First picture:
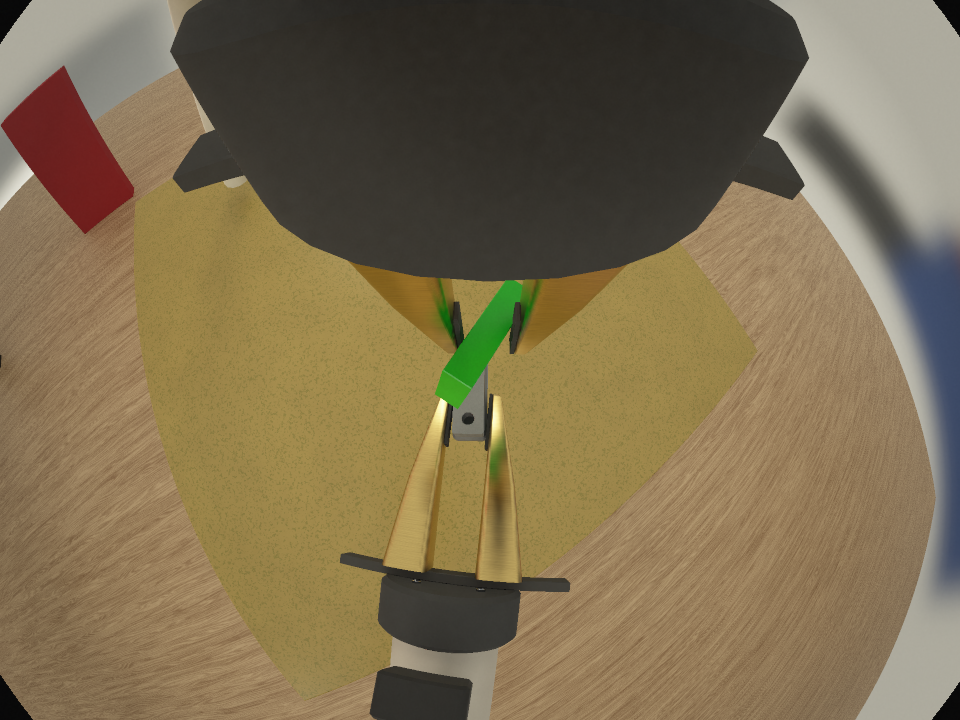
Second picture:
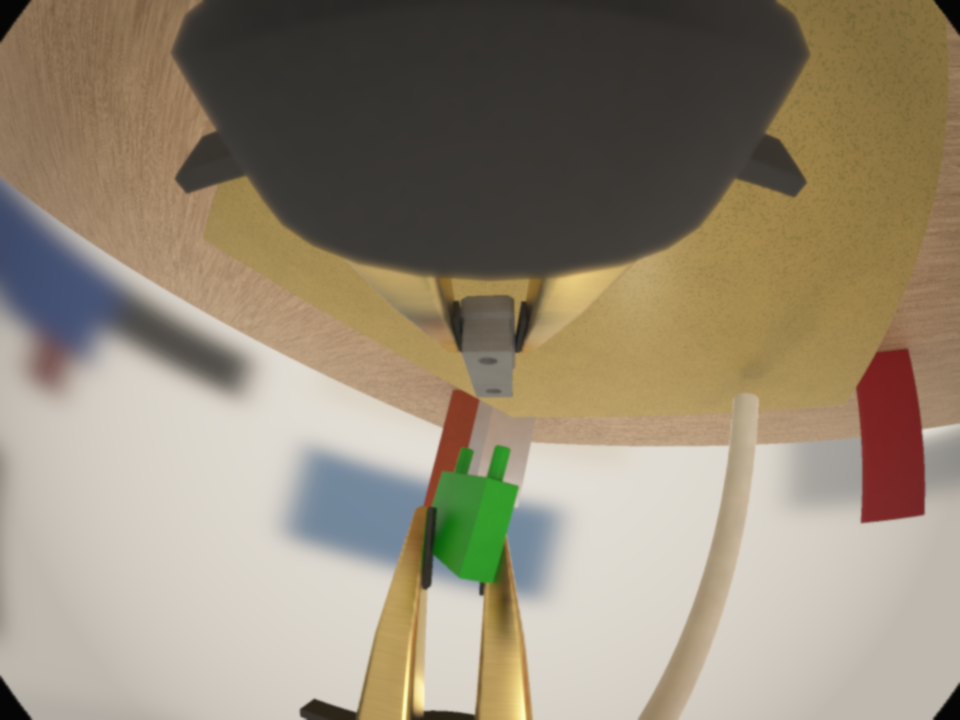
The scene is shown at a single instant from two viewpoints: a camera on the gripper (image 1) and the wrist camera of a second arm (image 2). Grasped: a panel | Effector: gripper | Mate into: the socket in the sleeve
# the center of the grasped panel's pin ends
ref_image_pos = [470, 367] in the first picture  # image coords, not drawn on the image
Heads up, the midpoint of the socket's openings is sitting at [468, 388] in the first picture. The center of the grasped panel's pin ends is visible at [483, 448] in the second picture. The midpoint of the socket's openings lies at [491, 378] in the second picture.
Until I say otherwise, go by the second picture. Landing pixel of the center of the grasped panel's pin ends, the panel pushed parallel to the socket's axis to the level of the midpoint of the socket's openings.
[485, 381]
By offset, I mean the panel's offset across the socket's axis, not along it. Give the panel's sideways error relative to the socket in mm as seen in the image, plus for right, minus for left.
-2 mm
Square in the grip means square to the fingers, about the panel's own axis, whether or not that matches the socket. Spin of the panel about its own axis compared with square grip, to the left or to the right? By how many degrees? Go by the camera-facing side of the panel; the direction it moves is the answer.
30 degrees right
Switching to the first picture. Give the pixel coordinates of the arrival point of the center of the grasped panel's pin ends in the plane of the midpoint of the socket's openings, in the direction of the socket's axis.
[473, 383]
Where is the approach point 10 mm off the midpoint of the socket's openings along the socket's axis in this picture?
[467, 384]
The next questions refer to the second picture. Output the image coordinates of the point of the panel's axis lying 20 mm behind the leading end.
[470, 495]
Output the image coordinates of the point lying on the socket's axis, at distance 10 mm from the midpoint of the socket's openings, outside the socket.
[490, 401]
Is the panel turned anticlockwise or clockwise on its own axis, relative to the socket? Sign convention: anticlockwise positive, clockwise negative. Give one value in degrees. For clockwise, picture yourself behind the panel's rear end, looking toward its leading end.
-30
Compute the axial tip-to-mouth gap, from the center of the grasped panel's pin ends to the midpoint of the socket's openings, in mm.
29
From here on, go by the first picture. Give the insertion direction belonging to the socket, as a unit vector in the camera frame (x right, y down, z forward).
[0.04, 0.34, 0.94]
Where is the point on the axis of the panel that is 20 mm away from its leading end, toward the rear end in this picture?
[477, 353]
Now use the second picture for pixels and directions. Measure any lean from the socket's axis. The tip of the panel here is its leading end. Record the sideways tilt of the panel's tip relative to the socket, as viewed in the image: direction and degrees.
Right, 14°
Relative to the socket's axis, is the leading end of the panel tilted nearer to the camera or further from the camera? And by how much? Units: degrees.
1 degree nearer
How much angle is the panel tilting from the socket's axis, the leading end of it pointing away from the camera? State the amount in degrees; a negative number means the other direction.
-1
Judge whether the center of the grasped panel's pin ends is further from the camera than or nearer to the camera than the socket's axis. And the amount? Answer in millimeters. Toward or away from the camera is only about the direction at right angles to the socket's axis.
4 mm further
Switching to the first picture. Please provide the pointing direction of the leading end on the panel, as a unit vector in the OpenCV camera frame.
[-0.20, 0.33, 0.92]
